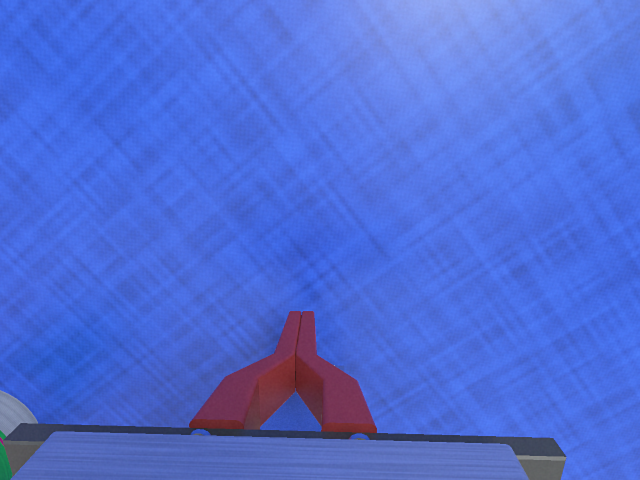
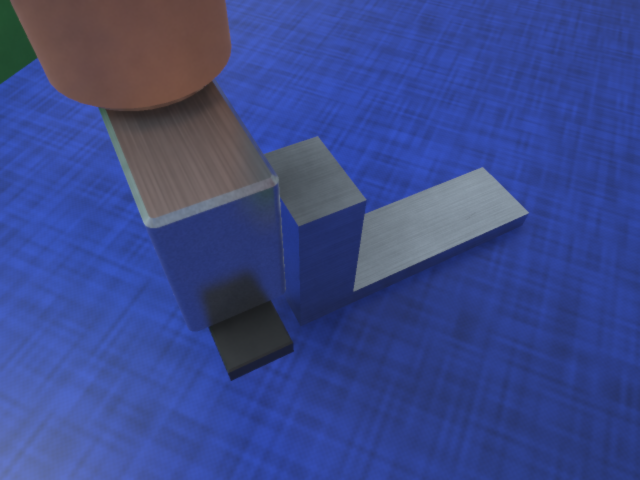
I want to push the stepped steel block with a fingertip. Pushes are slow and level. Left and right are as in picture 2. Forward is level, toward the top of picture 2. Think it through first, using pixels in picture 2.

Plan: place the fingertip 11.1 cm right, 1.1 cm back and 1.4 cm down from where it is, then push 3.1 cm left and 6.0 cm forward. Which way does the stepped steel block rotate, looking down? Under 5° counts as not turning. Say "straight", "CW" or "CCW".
Center of mass: (354, 234)
Path: (480, 340) to (393, 228)
Looking along the push, its line passes 2.8 cm right of the center of mass.
Pushing on the right turns it counterclockwise.
Answer: CCW
